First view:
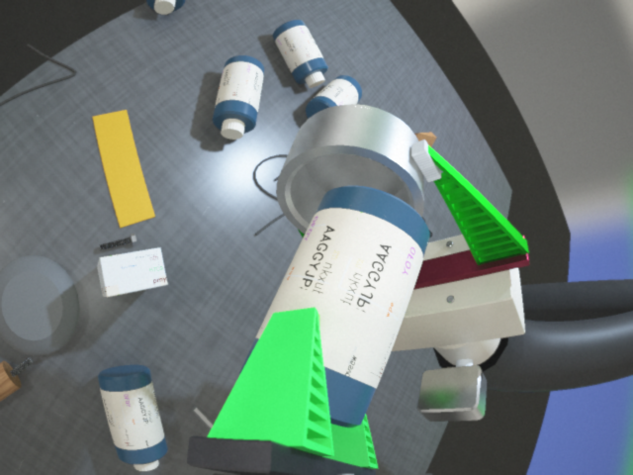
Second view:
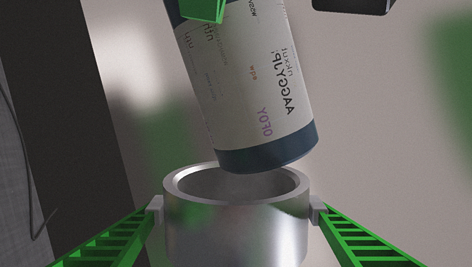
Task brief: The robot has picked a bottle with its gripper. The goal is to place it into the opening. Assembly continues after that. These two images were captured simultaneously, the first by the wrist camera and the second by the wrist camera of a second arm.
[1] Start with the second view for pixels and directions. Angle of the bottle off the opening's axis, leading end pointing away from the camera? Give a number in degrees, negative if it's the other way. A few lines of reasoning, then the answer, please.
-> If it were straight, the bottle would be seen about 77° from end-on
It's seen about 72° from end-on
Its tail end leans 77 - 72 = 5° towards the camera, so its leading end points away from the camera
Answer: +5
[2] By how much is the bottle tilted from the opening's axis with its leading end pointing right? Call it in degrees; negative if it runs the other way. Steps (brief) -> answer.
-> Leading end at [269, 153]
50 mm back along its center line: [236, 46]
If it were straight, that would be at [270, 41]
The difference has a component of 34.3 px left
At about 2.32 px/mm, that's 34.3 / 2.32 = 14.8 mm
Its tail end leans asin(14.8 / 50) = 17° that way, so its leading end points right
Answer: +17
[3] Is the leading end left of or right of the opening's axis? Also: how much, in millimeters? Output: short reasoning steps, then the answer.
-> Leading end at [269, 153], opening at [236, 177]
Gap along the axis ≈ 11.8 mm
Pushed straight in, it lands at [268, 178]
Its miss has a component of 32.3 px right
Scale that way ≈ 2.13 px/mm
Offset = 32.3 / 2.13 = 15.2 mm
Answer: Right, 15.2 mm
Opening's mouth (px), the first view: [348, 205]
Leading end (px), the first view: [376, 218]
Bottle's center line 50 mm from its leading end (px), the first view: [329, 332]
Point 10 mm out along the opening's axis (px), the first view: [344, 222]
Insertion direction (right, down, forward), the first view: [0.21, -0.78, 0.60]
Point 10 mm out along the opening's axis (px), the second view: [236, 156]
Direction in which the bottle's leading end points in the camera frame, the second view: [0.30, 0.93, 0.21]
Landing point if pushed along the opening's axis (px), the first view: [378, 197]
